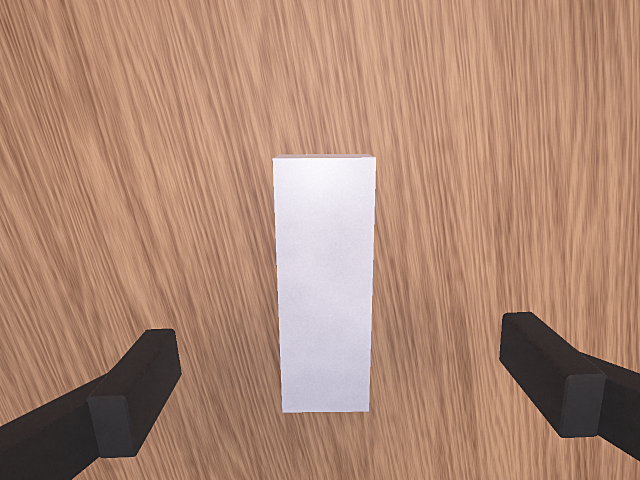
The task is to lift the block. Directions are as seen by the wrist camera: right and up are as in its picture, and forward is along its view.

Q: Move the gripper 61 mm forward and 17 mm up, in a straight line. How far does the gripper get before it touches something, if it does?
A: All the way

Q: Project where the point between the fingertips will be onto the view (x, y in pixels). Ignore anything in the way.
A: [332, 275]

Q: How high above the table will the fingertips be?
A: 22 mm

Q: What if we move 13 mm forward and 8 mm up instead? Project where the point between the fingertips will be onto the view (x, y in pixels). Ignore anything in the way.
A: [337, 312]

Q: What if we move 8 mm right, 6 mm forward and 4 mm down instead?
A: [362, 353]

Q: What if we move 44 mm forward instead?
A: [334, 317]

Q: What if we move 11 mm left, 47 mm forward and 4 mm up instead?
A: [308, 306]

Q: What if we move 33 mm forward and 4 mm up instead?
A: [335, 312]

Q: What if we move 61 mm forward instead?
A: [332, 310]

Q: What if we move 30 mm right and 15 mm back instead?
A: [449, 358]
